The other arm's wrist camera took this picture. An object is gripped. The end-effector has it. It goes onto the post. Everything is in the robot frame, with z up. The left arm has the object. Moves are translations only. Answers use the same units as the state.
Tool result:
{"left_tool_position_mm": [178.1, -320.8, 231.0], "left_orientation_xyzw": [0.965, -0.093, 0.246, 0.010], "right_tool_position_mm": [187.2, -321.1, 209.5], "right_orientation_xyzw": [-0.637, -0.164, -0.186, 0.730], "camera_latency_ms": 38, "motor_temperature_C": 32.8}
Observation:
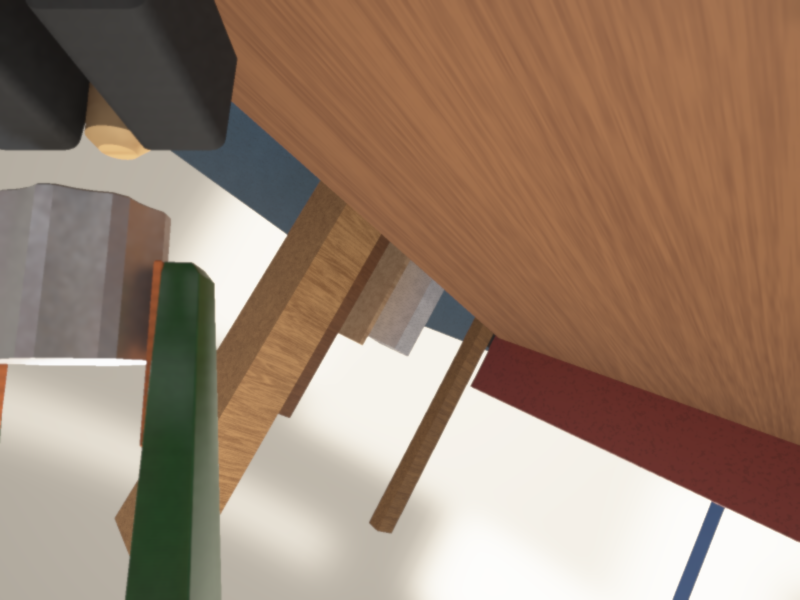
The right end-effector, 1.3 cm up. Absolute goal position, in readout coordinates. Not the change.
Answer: [187.2, -321.1, 222.5]
